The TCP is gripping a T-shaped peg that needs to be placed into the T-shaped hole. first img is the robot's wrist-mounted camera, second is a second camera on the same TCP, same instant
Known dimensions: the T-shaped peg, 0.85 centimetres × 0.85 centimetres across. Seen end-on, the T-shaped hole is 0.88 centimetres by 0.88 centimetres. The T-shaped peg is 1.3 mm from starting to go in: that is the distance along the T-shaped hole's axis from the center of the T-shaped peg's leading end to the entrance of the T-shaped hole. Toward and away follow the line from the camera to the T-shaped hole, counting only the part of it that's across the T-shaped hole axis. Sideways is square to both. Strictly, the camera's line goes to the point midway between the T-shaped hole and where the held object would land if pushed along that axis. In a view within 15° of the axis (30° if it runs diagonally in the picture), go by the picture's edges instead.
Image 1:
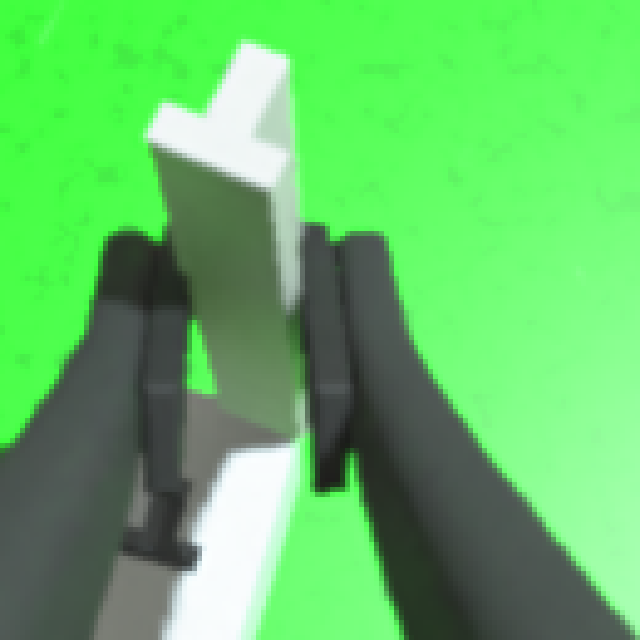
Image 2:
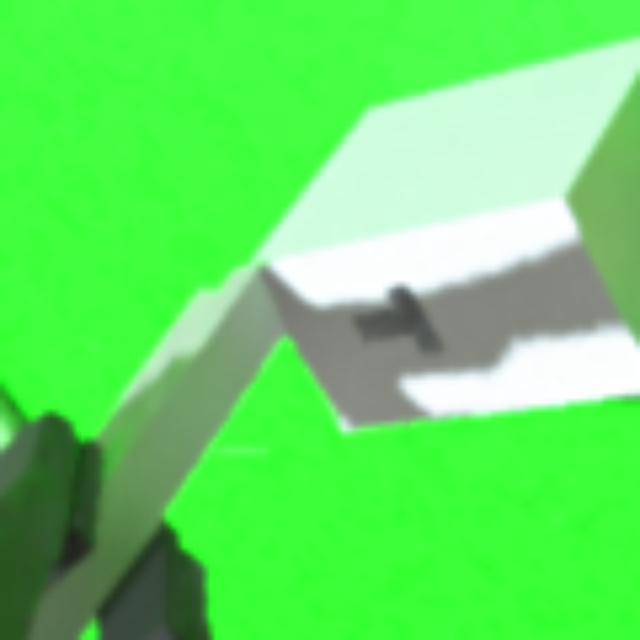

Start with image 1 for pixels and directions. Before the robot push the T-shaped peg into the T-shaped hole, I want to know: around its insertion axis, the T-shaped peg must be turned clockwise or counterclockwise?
Counterclockwise
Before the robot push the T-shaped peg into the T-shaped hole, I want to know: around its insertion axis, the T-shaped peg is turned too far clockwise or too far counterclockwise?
Too far clockwise
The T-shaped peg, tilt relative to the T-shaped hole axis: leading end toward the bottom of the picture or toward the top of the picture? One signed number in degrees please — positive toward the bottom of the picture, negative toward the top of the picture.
+1
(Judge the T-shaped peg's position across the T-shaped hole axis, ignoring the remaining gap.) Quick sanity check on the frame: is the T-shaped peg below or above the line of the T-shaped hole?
Above
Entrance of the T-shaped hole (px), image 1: [163, 519]
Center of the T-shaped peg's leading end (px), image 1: [279, 387]
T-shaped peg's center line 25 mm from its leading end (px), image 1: [266, 307]
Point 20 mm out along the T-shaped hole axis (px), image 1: [147, 476]
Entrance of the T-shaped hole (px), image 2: [392, 323]
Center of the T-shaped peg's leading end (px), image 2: [239, 300]
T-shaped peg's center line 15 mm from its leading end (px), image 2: [172, 395]
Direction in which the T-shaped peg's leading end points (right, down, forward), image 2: [0.45, -0.66, 0.60]
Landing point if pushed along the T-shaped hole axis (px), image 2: [244, 292]
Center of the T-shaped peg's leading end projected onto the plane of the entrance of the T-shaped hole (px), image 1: [279, 390]
